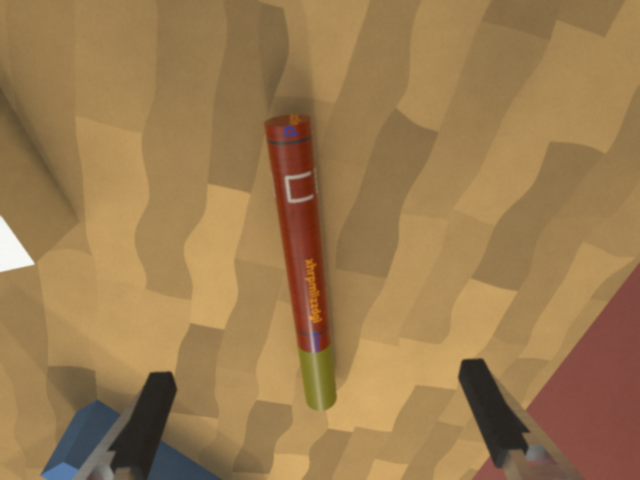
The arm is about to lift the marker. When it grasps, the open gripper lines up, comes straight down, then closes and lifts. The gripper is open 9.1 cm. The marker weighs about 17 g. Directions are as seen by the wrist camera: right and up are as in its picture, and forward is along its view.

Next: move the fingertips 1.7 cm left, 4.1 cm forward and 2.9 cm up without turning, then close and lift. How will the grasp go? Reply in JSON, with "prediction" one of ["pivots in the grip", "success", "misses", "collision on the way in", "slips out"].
{"prediction": "success"}

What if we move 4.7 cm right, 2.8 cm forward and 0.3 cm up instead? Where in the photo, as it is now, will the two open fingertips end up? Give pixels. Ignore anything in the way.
[323, 346] and [554, 337]
